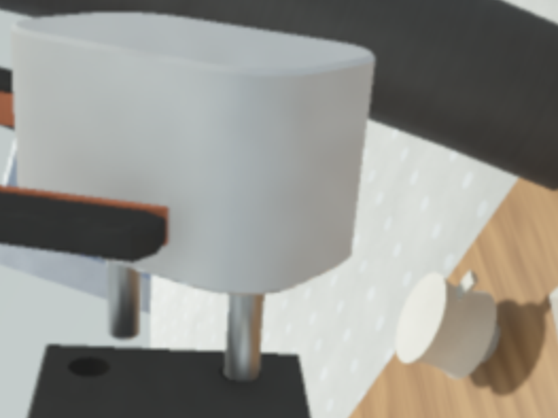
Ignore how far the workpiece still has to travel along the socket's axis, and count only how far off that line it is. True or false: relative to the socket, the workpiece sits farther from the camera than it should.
True
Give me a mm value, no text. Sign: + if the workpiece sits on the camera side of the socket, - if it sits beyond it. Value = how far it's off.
-2.7
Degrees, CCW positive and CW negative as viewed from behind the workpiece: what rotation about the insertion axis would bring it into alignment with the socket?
37°
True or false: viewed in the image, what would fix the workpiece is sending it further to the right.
False
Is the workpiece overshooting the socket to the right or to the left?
right
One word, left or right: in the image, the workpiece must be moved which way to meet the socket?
left
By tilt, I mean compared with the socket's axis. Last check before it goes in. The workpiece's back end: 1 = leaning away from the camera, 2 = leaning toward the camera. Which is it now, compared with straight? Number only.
1
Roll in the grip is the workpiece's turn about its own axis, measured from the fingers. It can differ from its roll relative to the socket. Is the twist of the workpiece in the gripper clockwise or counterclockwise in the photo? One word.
clockwise
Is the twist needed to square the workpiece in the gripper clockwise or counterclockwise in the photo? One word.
counterclockwise
